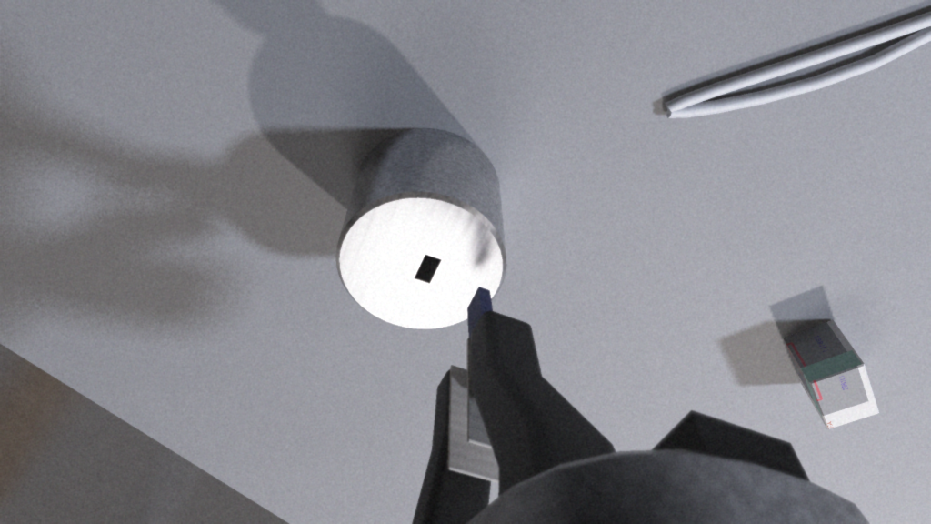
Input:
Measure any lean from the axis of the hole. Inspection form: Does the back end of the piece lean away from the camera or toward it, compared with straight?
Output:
The back end leans 8° toward the camera.

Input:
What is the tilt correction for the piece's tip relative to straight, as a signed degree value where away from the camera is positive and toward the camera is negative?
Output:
-8°

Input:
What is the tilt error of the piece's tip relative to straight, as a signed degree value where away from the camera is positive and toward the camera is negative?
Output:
+8°

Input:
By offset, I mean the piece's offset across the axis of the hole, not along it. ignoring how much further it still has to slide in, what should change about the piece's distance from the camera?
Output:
make it closer

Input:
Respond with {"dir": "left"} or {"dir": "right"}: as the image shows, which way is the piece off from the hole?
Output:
{"dir": "right"}

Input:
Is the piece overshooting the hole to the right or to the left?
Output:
right
